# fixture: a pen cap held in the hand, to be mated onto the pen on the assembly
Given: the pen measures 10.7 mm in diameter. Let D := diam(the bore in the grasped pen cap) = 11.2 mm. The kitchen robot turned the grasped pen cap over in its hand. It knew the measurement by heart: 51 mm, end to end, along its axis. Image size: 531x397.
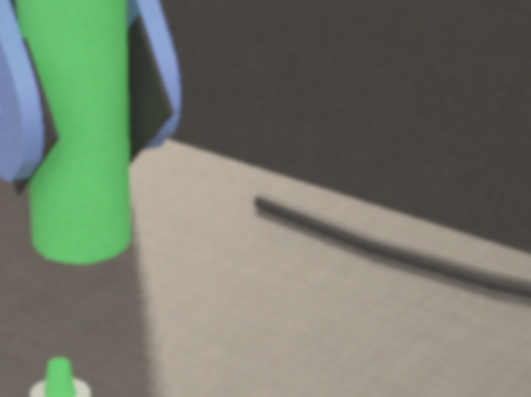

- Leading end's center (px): [82, 238]
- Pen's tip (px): [58, 363]
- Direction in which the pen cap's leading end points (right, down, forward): [0.05, 0.77, 0.63]
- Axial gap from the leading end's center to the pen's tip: 21.7 mm
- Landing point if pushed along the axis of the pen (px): [85, 361]

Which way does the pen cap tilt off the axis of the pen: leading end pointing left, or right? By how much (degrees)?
Right, 0.9 degrees

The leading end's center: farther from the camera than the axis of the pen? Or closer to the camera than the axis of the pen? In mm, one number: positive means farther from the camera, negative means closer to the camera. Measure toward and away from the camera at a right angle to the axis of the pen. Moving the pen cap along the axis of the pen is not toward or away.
+0.2

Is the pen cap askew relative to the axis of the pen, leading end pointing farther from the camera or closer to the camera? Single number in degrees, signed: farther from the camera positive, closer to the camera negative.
+2.2
